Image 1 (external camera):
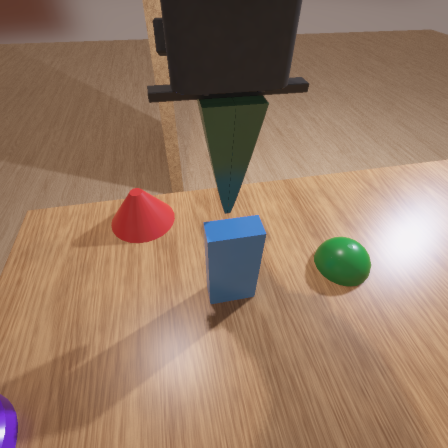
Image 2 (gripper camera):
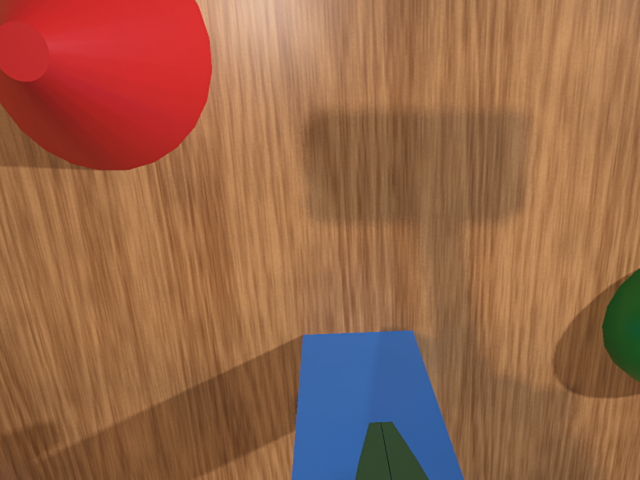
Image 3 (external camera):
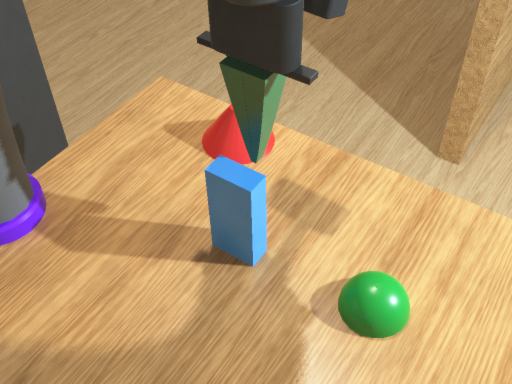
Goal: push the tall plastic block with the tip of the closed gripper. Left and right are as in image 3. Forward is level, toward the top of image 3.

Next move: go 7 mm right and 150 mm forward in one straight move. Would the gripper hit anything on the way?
No
